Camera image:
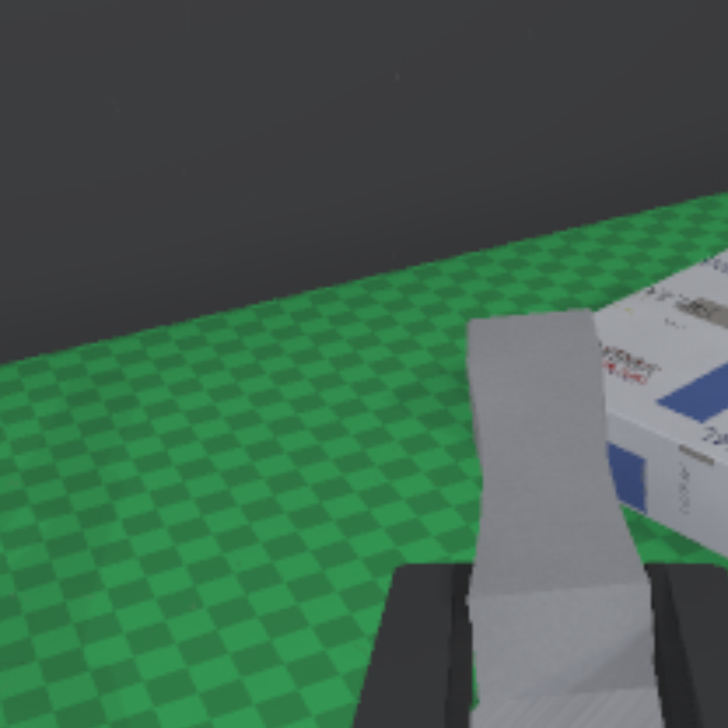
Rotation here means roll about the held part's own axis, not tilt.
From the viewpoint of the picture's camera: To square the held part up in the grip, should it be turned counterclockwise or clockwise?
clockwise

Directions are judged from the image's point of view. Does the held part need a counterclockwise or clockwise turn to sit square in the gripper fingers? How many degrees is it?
5° clockwise

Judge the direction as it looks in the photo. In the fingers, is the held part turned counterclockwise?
yes

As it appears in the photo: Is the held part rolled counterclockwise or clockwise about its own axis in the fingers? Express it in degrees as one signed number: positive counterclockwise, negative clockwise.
5
